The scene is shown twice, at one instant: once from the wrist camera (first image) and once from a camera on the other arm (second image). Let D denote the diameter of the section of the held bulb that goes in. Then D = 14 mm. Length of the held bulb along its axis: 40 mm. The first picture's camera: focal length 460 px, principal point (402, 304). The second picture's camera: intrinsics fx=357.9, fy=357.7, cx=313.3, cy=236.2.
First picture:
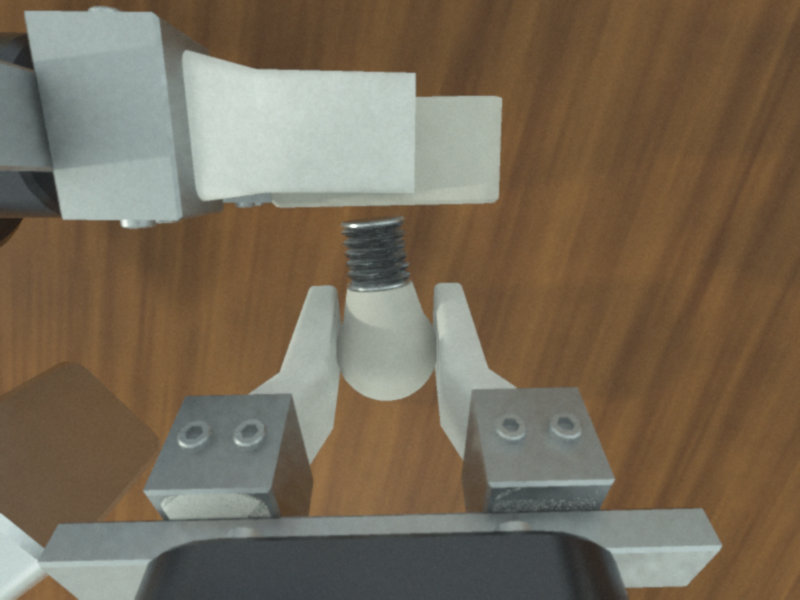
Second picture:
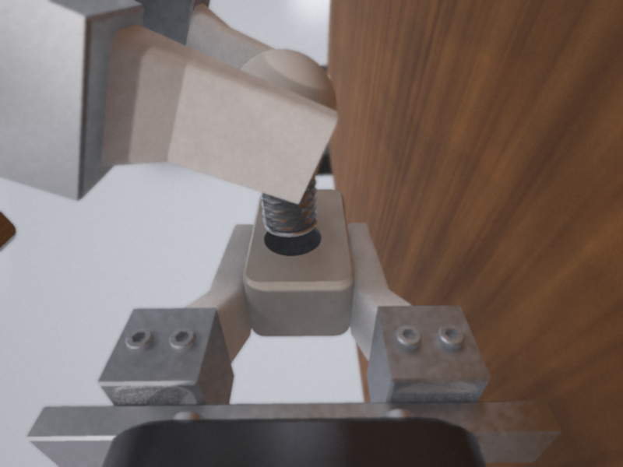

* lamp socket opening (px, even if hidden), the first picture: (364, 203)
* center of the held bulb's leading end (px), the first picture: (372, 219)
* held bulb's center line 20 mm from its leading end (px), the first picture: (382, 311)
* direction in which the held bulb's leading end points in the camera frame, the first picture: [-0.10, -0.96, -0.25]
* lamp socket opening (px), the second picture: (292, 237)
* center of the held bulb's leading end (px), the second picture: (290, 224)
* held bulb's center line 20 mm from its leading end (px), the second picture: (286, 148)
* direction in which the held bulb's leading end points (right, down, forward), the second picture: [0.02, 0.84, 0.54]
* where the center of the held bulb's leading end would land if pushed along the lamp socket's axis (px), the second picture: (291, 234)
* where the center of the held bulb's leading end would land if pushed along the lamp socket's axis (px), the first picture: (371, 203)
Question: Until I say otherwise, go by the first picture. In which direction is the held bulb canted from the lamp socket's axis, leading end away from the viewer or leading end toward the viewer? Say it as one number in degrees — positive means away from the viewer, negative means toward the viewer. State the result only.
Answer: 1
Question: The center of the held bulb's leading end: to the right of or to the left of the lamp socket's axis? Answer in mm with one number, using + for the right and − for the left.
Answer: 1.4
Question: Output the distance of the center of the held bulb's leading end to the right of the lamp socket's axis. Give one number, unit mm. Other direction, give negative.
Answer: 1.4
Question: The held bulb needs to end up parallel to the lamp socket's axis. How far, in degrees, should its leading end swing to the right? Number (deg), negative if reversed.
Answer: 4
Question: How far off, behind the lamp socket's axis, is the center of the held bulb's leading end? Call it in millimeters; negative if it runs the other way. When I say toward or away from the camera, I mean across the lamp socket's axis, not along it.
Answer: -0.6
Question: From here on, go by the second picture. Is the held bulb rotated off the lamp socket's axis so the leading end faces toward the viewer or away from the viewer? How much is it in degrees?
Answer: 4° toward
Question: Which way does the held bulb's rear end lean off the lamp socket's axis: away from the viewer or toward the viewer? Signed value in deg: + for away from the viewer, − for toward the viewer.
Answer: 4
